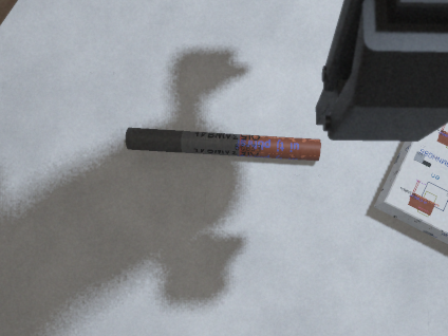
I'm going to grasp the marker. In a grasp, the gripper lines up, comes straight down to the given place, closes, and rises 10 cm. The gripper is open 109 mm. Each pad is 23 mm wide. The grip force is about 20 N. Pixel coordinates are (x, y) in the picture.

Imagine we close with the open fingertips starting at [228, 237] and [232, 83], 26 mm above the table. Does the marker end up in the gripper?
No.
